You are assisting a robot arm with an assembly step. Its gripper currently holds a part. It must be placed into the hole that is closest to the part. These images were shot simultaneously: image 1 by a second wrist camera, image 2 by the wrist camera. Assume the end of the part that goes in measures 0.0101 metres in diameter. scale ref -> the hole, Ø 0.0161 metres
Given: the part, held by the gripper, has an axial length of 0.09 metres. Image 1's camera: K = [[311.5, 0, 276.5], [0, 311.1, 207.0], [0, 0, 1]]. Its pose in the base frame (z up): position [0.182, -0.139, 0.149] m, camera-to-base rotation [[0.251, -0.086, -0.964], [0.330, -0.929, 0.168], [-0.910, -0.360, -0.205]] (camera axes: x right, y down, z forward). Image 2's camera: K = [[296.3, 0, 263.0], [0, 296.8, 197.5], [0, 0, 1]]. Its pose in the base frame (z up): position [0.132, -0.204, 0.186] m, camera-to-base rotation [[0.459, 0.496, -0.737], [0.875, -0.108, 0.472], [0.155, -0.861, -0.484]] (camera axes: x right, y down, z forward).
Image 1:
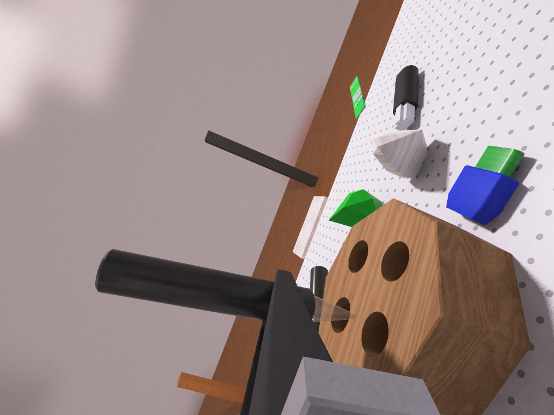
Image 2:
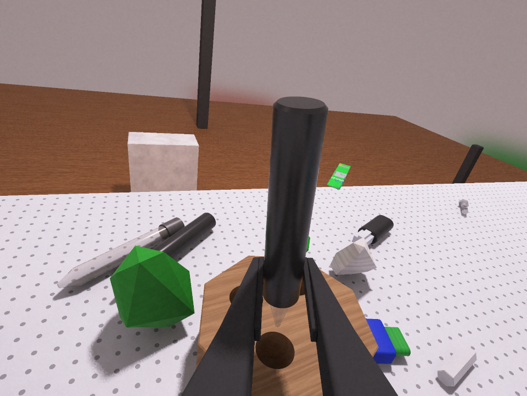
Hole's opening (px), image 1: [374, 333]
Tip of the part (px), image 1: [353, 316]
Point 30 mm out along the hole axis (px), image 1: [301, 309]
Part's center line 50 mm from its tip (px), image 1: [225, 292]
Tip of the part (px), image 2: [277, 324]
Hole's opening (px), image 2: [275, 349]
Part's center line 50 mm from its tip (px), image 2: [287, 228]
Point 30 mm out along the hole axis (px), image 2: [289, 297]
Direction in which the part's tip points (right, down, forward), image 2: [-0.04, 0.85, 0.53]
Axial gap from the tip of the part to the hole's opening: 7 mm
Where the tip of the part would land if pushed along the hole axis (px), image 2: [274, 335]
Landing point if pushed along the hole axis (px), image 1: [368, 321]
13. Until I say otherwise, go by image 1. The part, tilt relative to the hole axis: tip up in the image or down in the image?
Up
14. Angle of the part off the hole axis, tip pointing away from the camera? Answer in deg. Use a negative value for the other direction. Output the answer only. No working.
-1
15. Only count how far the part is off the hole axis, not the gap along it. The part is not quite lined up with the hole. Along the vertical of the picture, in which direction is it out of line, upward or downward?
Upward
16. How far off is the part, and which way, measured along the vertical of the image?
4 mm toward the top
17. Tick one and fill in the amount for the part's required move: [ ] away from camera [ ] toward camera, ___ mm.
Toward camera, 5 mm
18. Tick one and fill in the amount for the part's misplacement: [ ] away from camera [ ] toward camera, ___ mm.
Away from camera, 5 mm
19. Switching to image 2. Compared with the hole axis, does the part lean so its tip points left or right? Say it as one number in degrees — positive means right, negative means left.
+6
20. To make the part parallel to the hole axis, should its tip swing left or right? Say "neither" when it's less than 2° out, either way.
Left
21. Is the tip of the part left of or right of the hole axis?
Left
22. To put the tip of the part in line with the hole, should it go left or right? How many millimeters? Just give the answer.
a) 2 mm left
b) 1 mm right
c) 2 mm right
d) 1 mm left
c
